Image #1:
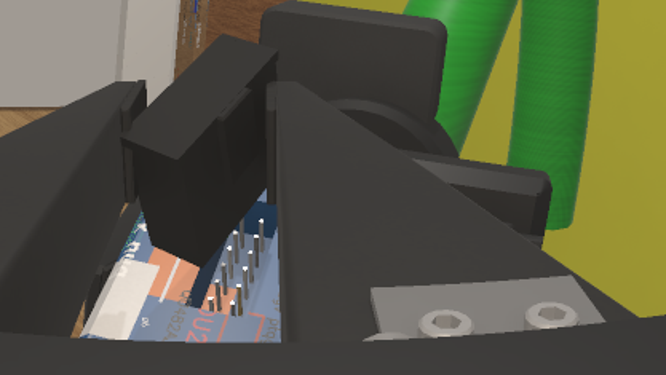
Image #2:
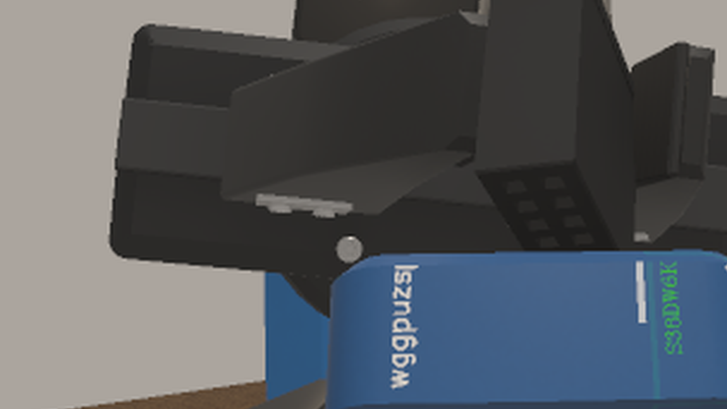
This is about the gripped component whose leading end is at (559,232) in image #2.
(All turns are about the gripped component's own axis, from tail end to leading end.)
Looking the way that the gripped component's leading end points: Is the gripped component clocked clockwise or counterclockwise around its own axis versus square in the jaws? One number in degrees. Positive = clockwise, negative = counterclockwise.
30.8
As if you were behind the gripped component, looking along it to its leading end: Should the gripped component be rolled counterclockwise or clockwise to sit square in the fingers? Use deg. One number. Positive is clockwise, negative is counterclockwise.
-30.8
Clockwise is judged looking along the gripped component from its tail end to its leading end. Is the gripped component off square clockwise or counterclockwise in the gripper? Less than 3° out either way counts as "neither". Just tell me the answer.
Clockwise
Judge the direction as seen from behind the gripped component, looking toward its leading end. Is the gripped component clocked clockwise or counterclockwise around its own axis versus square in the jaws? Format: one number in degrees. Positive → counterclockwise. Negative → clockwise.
-30.8
